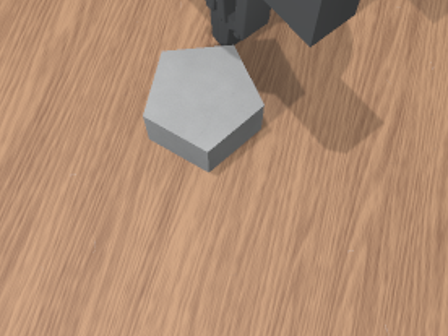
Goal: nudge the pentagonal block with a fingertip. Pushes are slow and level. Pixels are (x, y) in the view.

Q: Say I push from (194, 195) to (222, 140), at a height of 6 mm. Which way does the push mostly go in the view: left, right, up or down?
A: up

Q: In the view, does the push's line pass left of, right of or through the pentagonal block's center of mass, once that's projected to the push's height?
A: Right of it

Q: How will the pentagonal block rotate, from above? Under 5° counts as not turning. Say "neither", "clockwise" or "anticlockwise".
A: anticlockwise
